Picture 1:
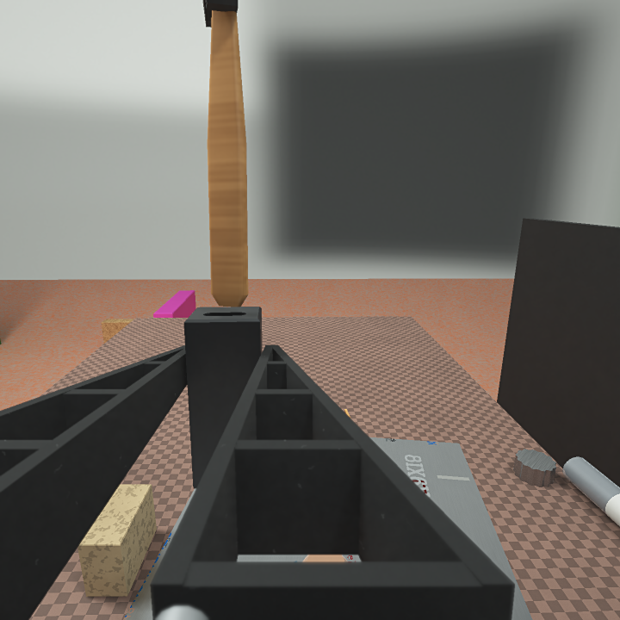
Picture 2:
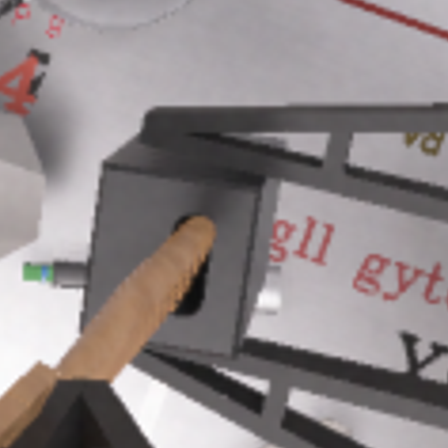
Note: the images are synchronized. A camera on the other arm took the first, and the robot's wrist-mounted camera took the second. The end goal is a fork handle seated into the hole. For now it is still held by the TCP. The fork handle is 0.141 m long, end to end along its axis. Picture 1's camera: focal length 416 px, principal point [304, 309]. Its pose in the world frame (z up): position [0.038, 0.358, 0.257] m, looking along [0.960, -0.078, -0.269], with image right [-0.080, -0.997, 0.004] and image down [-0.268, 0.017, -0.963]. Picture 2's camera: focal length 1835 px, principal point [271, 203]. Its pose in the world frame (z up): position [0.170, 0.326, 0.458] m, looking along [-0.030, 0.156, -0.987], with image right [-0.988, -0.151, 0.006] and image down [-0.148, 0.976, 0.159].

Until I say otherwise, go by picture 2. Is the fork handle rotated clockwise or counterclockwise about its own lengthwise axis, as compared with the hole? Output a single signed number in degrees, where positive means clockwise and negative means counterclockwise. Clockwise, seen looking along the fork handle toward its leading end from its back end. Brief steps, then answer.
Across its leading end, its midline runs from [179, 251] to [196, 261]
Matched to the hole, that would run from [177, 255] to [197, 258]
So it's rolled about 20° clockwise
Answer: 20

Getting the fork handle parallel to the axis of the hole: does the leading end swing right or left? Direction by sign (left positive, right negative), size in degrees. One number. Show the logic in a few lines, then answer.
Leading end at [187, 256]
50 mm back along its center line: [118, 331]
If it were straight, that would be at [135, 339]
The difference has a component of 16.4 px left
At about 9.48 px/mm, that's 16.4 / 9.48 = 1.7 mm
Its back end leans asin(1.7 / 50) = 2° that way, so its leading end points right
Answer: 2

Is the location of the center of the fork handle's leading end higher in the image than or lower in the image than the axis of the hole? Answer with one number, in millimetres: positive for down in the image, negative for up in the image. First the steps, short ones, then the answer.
Leading end at [187, 256], hole at [187, 265]
Gap along the axis ≈ 2.7 mm
Pushed straight in, it lands at [189, 253]
Its miss has a component of 12.8 px up in the image
Scale that way ≈ 7.4 px/mm
Offset = 12.8 / 7.4 = 1.7 mm
Answer: -1.7

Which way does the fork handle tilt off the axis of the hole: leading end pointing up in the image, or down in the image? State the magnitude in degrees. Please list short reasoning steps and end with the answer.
Leading end at [187, 256]
50 mm back along its center line: [118, 331]
If it were straight, that would be at [135, 339]
The difference has a component of 7.4 px up in the image
At about 9.35 px/mm, that's 7.4 / 9.35 = 0.8 mm
Its back end leans asin(0.8 / 50) = 1° that way, so its leading end points down in the image
Answer: 1° down

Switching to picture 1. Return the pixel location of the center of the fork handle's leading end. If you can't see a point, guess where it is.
[229, 306]

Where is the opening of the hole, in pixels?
[224, 314]

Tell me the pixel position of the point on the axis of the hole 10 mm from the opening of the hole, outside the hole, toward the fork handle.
[223, 284]

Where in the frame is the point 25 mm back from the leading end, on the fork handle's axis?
[228, 229]

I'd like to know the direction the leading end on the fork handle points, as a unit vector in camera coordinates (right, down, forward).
[-0.01, 0.99, 0.16]

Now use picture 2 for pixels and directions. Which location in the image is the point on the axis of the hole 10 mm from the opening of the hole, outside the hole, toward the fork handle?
[179, 279]

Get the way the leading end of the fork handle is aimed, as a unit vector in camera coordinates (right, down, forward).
[0.10, -0.13, 0.99]

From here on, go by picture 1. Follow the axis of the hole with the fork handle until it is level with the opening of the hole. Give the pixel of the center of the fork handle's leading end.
[230, 314]
